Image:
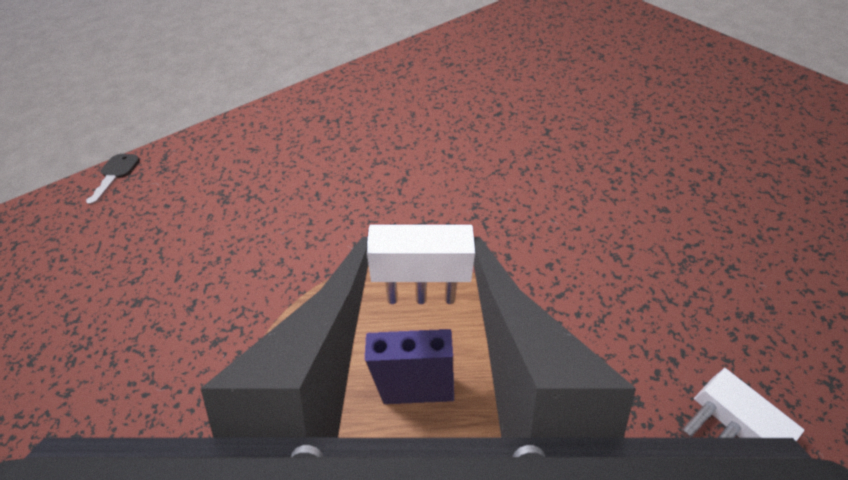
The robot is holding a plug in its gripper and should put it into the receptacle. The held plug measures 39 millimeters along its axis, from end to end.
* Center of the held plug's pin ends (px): (421, 299)
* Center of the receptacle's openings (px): (408, 344)
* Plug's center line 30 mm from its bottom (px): (421, 254)
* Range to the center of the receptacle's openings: 19.0 cm
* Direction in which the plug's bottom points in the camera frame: [0.00, 0.66, 0.75]
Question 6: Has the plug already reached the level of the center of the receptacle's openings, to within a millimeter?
No
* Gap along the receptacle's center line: 10.8 mm
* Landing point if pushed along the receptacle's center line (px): (422, 312)
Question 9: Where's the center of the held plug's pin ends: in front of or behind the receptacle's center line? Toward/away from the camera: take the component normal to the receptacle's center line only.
Behind
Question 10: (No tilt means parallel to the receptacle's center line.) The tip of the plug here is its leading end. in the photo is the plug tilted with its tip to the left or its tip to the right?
left
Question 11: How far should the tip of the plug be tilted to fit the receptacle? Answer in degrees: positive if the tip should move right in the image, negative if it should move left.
+4°
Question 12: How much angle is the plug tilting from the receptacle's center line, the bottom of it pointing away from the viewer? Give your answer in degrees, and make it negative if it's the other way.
-3
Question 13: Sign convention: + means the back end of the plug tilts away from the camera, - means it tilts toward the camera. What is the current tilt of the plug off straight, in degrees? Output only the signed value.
+3
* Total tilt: 5 degrees
